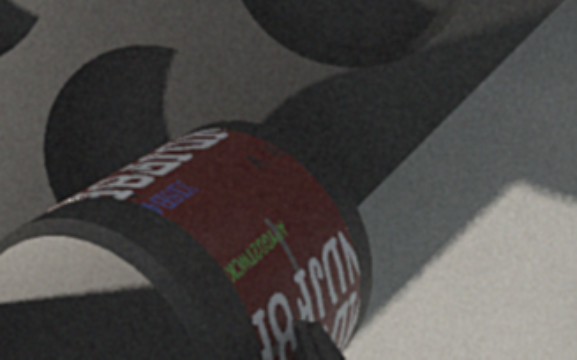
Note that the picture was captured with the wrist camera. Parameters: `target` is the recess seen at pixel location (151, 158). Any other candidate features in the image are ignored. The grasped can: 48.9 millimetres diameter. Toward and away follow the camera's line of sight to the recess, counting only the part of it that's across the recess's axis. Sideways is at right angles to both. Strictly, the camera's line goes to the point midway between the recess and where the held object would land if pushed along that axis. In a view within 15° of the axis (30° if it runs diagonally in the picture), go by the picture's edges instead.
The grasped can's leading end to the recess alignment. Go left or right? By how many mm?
left, 26.7 mm

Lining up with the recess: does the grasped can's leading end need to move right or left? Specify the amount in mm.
left, 26.7 mm

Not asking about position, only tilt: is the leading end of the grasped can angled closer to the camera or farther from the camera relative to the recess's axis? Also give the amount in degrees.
closer, 7.6°

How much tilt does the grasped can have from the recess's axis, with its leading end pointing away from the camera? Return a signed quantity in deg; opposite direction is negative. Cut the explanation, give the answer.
-7.6
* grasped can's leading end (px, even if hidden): [255, 241]
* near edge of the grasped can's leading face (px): [301, 148]
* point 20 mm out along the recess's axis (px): [128, 189]
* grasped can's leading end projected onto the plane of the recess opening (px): [267, 205]
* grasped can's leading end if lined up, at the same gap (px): [129, 188]
